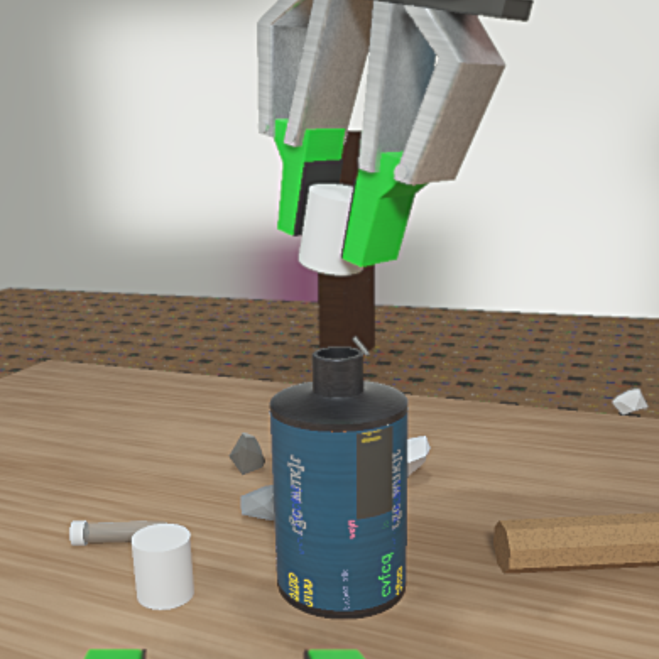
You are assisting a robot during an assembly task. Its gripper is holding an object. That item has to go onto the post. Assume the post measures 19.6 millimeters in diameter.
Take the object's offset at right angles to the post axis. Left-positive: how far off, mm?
2.1 mm
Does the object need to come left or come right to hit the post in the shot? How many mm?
Right, 2.1 mm
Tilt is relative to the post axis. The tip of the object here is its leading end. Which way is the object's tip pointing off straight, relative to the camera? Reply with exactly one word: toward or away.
away
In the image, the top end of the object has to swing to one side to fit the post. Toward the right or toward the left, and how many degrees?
Toward the left, 11°
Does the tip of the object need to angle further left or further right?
Further right
